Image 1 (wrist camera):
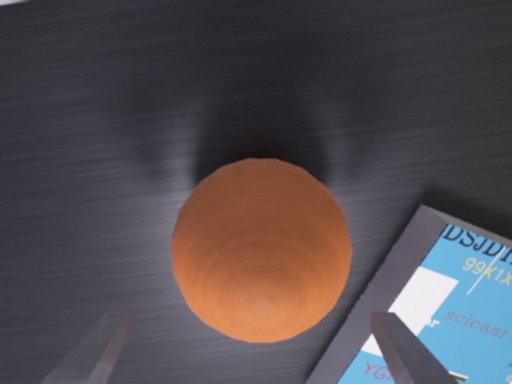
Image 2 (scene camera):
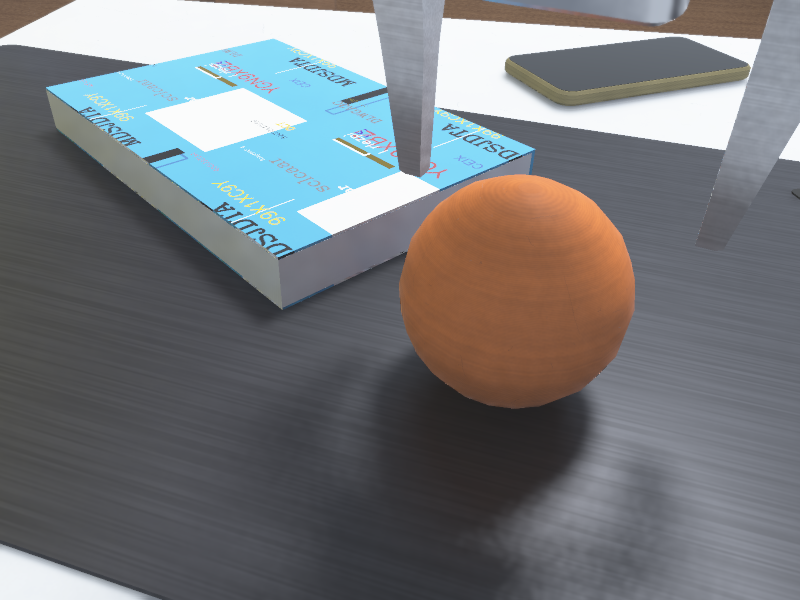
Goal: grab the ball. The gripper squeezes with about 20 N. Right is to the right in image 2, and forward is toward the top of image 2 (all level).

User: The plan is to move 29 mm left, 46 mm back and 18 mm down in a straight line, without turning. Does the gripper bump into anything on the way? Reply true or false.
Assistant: false
